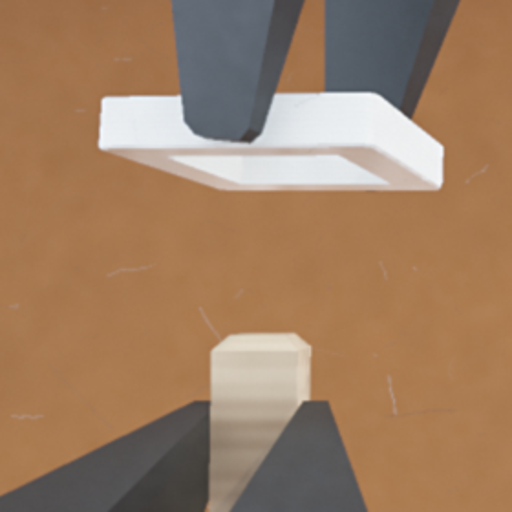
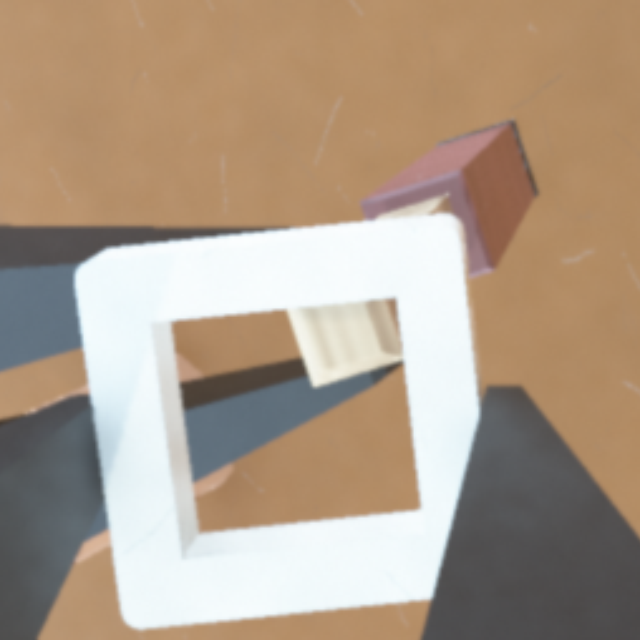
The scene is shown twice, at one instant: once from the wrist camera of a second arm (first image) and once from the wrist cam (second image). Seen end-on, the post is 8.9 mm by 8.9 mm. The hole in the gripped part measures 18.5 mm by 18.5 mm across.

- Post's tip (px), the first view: [263, 334]
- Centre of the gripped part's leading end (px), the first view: [285, 171]
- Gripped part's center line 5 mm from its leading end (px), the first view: [287, 126]
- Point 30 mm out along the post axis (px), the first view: [266, 59]
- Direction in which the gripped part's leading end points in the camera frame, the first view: [-0.03, 0.99, -0.11]
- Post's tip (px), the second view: [340, 331]
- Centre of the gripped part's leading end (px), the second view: [301, 409]
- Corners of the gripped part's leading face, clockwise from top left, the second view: [94, 249], [462, 211], [502, 564], [143, 601]
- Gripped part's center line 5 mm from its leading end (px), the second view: [288, 429]
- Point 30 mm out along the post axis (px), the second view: [251, 429]
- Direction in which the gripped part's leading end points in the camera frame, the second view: [-0.01, -0.10, 1.00]
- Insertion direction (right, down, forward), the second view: [0.03, -0.08, 1.00]
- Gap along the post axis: 17.7 mm
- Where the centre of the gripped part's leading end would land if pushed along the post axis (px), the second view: [346, 354]
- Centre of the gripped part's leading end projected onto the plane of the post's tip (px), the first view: [283, 334]

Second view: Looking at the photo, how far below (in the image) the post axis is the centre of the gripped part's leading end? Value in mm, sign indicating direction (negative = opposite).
2.1

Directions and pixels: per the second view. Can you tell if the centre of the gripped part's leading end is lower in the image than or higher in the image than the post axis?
Lower

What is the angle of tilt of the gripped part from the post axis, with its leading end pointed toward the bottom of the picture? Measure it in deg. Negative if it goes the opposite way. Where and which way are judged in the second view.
-1

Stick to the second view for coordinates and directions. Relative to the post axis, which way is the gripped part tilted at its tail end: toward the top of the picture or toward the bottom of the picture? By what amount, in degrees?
1° down

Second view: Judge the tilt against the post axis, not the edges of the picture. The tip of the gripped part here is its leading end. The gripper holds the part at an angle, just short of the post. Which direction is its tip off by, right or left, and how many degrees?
Left, 3 degrees

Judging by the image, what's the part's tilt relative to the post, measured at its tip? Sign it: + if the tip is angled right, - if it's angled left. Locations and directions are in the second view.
-3°

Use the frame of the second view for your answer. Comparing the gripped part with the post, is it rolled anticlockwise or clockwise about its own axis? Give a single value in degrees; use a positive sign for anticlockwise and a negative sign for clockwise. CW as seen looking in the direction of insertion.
-12

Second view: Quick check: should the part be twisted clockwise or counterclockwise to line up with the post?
counterclockwise

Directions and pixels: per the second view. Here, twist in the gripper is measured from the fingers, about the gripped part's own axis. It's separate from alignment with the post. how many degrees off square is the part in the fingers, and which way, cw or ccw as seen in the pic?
5° ccw

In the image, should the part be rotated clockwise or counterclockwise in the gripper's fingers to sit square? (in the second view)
clockwise
